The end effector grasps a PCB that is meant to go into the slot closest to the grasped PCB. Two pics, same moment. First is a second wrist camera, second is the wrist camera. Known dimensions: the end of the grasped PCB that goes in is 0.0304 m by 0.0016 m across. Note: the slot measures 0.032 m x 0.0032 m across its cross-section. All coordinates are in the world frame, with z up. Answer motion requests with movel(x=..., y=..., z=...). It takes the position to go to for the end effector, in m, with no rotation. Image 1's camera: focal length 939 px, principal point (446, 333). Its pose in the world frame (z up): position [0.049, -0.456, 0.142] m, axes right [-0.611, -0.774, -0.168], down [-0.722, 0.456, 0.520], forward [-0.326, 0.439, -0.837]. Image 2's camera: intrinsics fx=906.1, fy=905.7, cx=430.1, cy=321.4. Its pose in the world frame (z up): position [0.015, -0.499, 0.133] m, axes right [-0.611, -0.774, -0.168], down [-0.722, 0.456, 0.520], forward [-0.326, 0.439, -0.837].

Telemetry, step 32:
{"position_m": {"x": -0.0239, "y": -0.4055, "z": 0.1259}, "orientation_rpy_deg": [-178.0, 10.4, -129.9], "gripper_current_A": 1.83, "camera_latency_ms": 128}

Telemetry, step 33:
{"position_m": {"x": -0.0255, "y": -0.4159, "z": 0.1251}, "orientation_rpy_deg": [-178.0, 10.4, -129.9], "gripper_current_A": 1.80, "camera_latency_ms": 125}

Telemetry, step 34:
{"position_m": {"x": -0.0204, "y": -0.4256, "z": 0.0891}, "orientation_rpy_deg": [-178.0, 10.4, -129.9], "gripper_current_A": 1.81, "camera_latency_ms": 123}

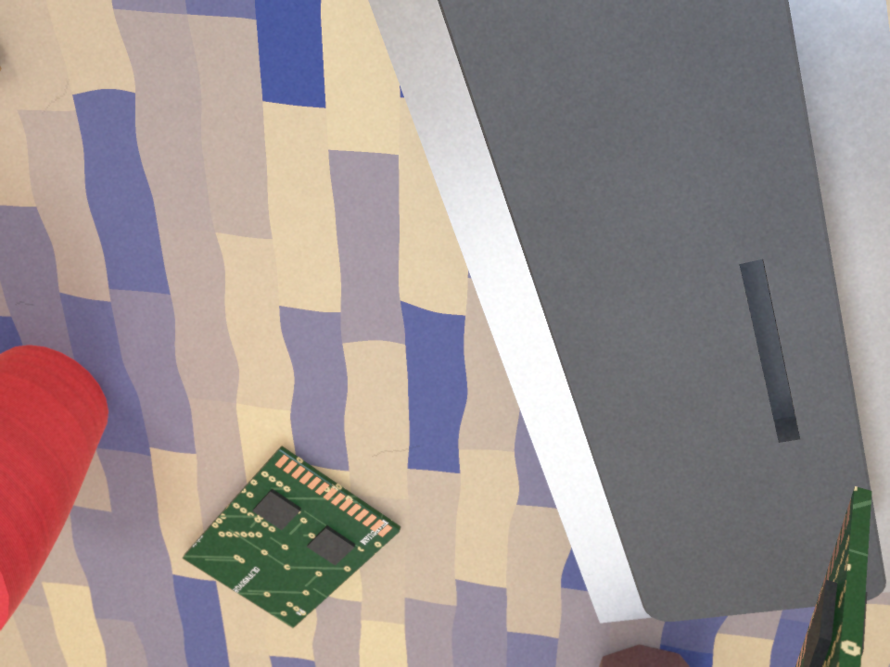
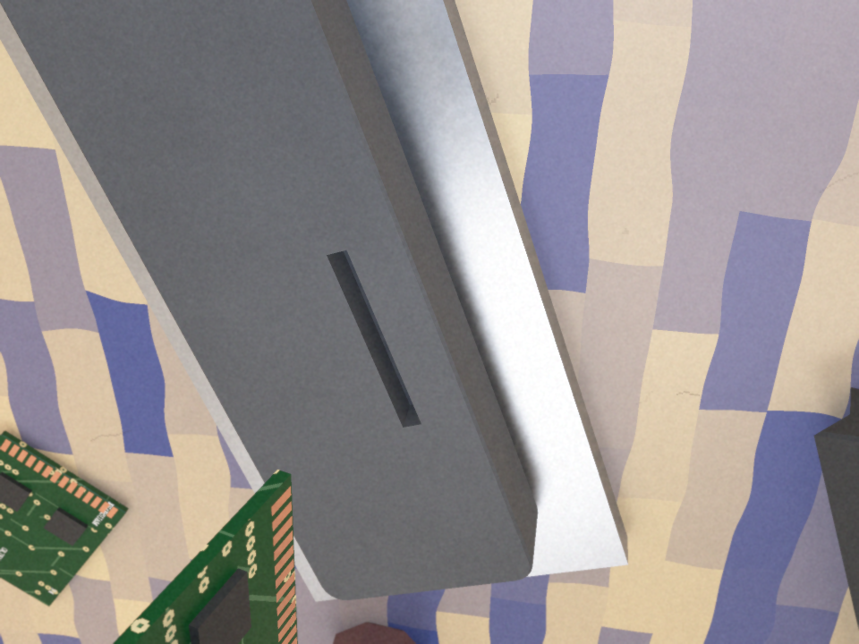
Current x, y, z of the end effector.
{"x": -0.0204, "y": -0.4256, "z": 0.0891}

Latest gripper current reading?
1.81 A

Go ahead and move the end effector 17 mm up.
movel(x=-0.0204, y=-0.4256, z=0.1061)
